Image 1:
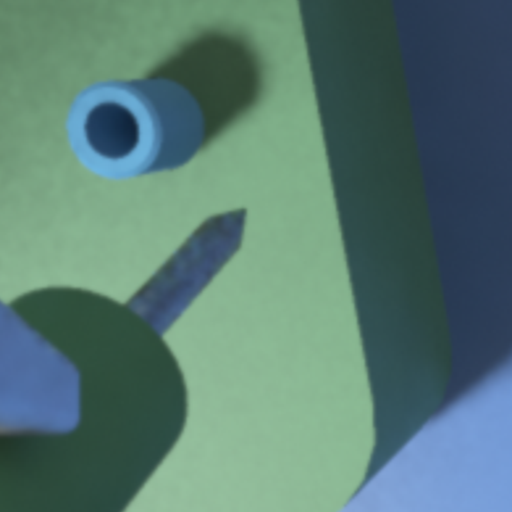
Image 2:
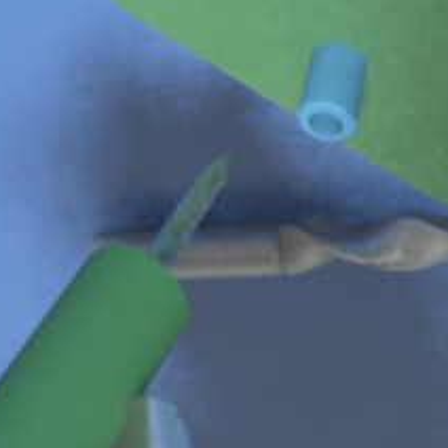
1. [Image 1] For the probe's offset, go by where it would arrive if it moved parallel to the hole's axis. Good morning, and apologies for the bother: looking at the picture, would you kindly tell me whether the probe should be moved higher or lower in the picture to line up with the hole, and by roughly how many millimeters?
Higher, by 7 mm
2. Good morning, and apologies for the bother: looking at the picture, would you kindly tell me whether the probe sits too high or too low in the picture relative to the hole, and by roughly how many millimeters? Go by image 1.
Too low, by 7 mm
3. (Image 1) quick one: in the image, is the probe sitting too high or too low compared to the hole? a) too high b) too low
b
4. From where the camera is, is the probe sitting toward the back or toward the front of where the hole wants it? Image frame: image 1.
front
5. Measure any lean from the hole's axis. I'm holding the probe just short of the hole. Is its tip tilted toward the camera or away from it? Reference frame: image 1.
Toward the camera.
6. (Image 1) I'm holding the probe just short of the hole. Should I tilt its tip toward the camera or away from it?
Away from the camera.
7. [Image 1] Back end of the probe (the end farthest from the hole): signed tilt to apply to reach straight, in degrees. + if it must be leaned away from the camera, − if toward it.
-8°
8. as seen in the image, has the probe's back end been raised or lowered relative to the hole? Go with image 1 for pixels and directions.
it's been lowered.
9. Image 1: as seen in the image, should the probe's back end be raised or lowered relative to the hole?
it should be raised.
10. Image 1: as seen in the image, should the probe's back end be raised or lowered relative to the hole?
it should be raised.
